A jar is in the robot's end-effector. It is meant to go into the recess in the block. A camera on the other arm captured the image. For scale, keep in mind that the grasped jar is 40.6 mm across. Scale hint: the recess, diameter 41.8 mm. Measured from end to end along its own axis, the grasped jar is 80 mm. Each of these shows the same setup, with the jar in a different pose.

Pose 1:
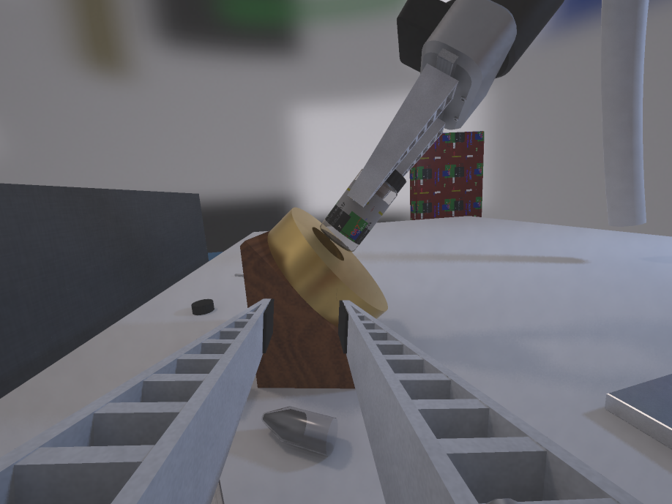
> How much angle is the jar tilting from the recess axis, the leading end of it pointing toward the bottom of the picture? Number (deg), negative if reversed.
10
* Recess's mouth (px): (328, 243)

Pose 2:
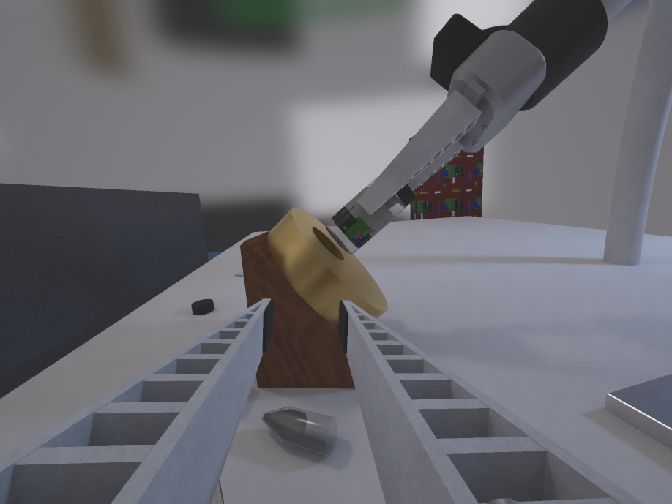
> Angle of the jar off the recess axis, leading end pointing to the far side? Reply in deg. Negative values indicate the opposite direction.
-2
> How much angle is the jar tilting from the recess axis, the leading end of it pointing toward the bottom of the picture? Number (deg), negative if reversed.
-2
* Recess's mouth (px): (328, 243)

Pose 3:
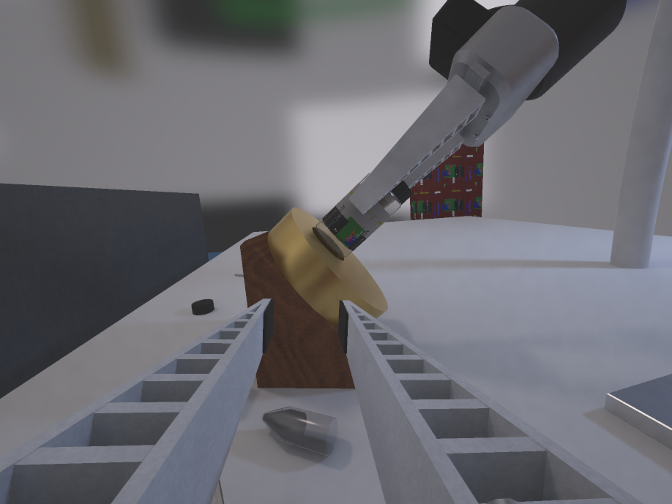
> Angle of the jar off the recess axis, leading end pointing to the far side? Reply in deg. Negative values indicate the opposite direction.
0
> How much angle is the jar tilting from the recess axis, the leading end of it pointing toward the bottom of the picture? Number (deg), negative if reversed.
0
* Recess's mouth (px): (328, 243)

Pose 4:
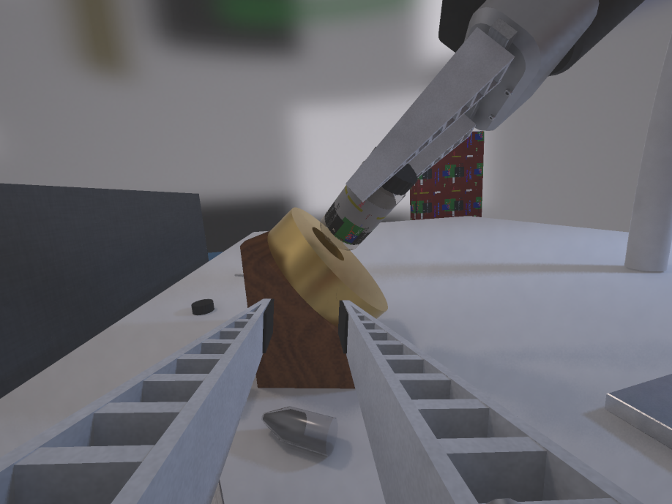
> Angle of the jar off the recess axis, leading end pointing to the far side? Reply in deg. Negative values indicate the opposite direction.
29
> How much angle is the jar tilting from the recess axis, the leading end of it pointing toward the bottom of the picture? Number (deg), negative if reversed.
5
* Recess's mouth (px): (328, 243)

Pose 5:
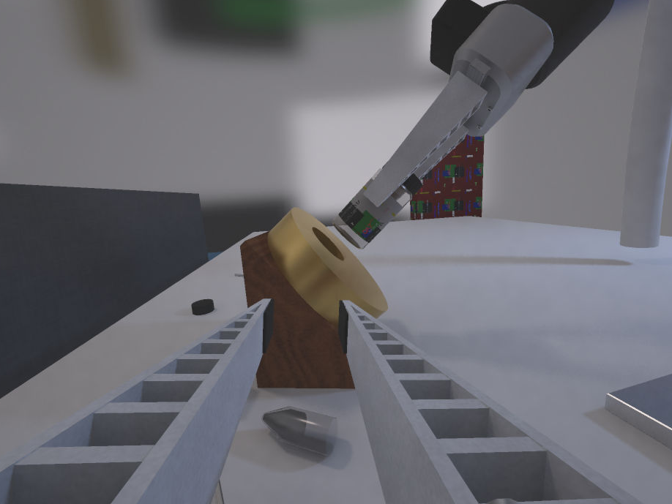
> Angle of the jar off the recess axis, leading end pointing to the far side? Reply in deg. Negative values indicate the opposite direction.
1
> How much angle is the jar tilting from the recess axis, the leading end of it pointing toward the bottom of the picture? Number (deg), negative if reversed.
4
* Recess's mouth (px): (328, 243)

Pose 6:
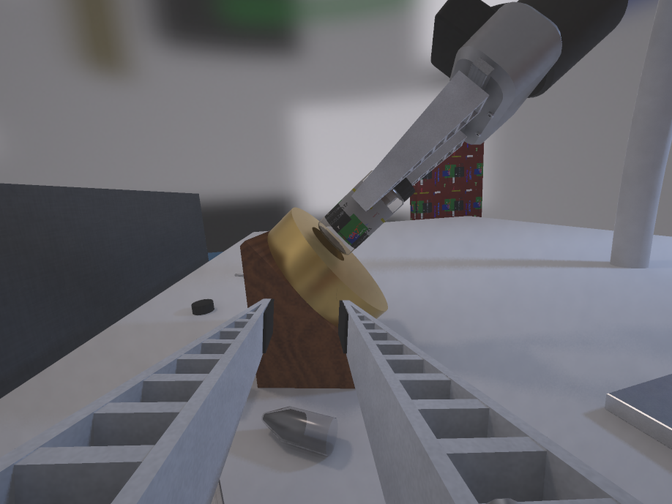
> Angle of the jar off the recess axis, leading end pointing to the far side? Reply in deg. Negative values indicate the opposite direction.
0
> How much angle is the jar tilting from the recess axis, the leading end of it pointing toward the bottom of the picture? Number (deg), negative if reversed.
0
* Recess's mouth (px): (328, 243)

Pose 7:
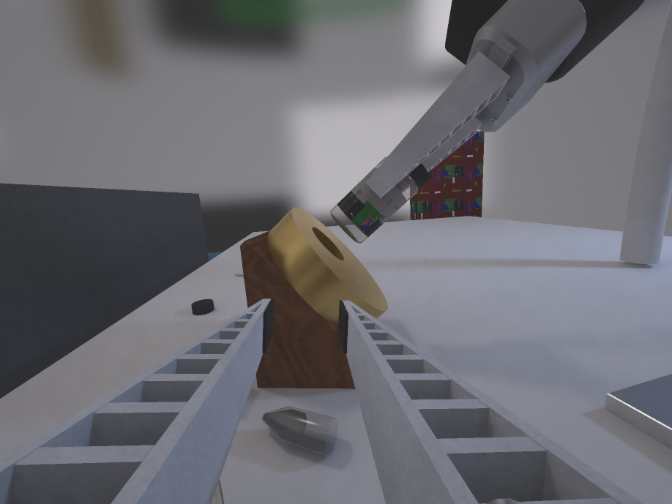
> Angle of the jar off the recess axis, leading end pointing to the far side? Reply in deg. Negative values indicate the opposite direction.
0
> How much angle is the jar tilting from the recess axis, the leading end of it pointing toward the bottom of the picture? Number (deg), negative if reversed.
0
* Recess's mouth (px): (328, 243)

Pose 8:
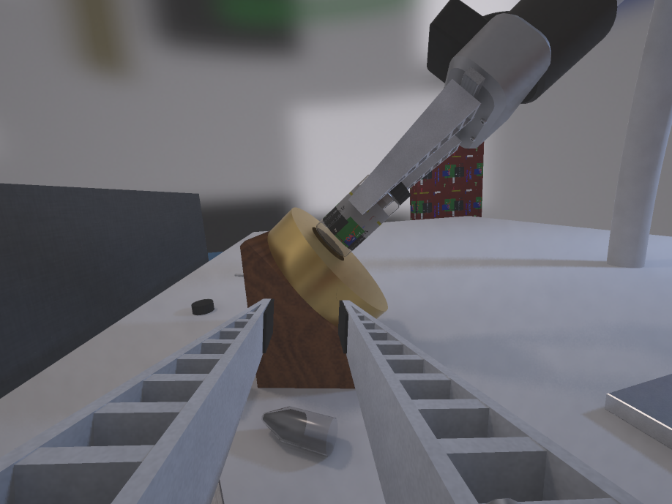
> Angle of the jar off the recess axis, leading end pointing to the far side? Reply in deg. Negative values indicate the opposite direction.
0
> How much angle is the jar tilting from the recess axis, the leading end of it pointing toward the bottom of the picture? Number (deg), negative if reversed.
0
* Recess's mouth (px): (328, 243)
